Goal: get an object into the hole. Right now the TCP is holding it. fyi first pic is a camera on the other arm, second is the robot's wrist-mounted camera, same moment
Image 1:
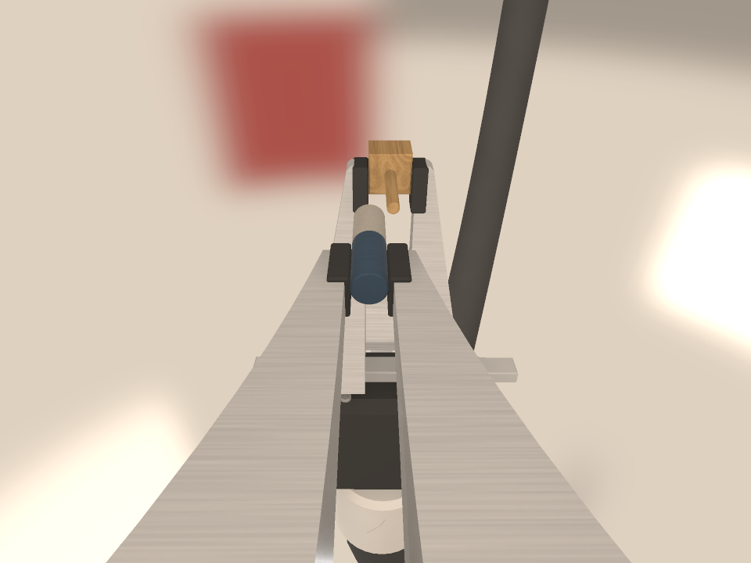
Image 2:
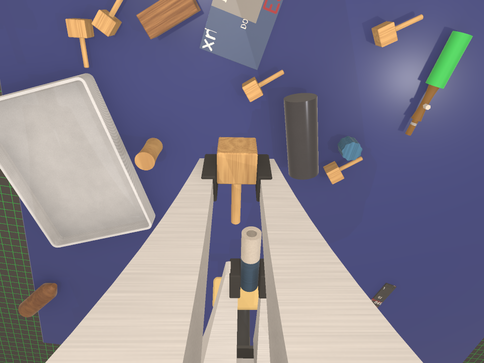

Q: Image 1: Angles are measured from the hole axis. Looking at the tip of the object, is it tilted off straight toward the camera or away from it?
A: Away
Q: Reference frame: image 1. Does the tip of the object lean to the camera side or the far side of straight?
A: It leans to the far side, by 2°.
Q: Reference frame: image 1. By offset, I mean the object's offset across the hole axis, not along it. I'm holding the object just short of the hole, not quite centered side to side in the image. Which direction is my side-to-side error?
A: Rightward.
